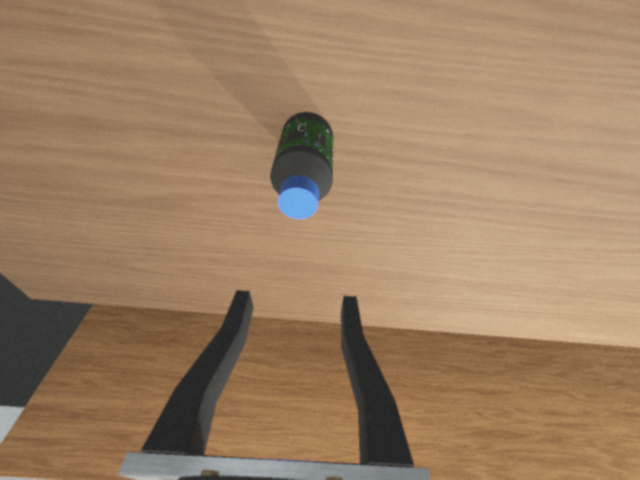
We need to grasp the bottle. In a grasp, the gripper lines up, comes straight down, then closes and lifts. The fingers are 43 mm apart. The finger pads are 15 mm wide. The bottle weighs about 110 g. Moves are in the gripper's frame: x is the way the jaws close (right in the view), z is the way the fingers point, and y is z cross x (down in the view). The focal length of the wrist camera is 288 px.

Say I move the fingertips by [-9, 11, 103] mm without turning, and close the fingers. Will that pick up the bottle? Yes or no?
Yes
